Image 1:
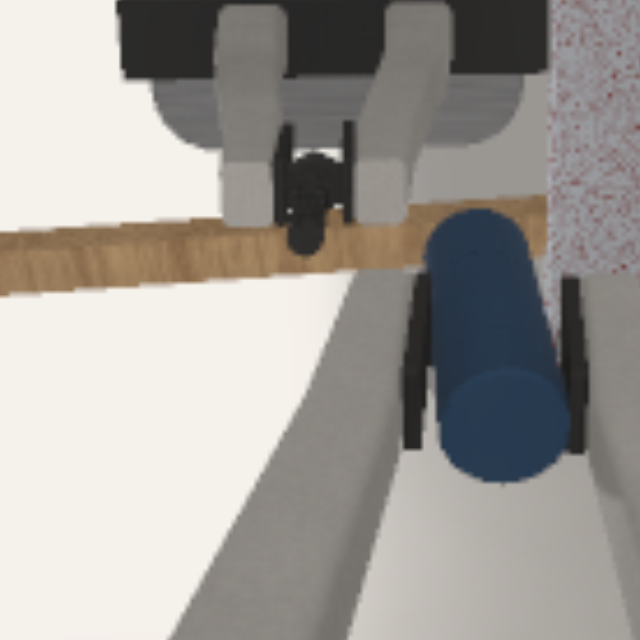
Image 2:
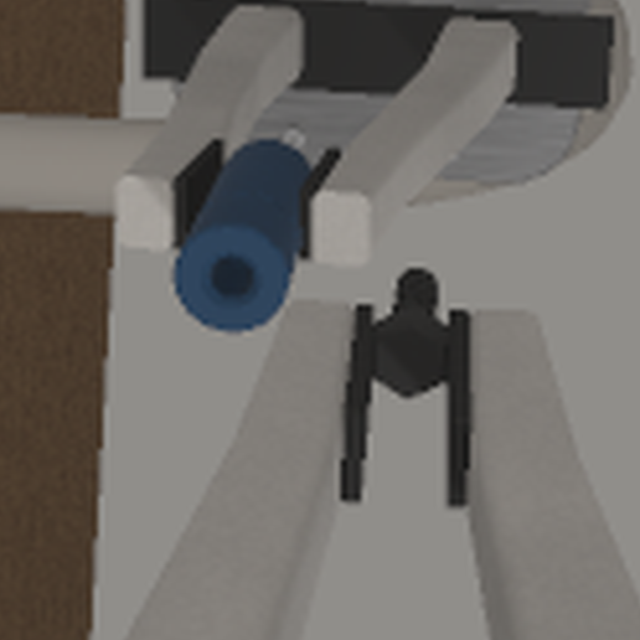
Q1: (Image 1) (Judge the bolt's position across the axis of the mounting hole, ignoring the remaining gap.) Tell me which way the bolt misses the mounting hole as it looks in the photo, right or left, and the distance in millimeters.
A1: Left, 22.4 millimeters
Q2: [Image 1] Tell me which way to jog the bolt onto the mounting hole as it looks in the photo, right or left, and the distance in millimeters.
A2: Right, 22.4 millimeters
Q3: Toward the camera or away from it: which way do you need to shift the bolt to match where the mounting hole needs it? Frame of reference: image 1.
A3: Away
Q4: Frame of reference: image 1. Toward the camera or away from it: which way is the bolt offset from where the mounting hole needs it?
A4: Toward
